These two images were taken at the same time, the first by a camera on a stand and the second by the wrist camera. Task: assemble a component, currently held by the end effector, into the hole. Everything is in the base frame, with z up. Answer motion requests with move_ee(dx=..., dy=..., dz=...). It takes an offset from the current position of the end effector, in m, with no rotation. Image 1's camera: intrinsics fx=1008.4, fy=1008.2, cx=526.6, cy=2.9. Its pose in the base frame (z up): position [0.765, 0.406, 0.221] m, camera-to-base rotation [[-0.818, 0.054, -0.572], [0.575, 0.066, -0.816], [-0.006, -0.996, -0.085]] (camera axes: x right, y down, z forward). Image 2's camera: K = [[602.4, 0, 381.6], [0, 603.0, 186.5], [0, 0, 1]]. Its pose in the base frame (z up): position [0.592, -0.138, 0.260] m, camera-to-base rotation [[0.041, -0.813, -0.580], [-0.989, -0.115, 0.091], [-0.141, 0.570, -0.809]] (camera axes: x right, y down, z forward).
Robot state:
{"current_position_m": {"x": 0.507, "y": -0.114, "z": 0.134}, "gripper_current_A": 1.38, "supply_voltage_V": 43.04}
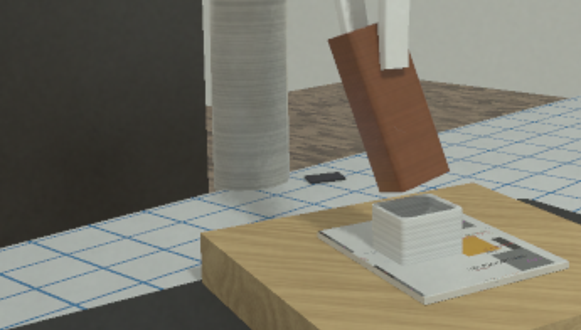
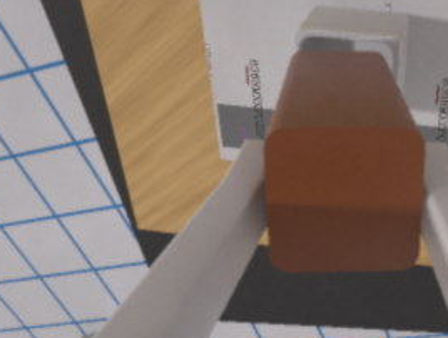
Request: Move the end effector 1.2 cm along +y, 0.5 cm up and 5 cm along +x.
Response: move_ee(dx=0.050, dy=0.012, dz=0.005)

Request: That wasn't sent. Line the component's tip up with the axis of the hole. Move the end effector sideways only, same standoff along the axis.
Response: move_ee(dx=-0.001, dy=0.000, dz=0.000)
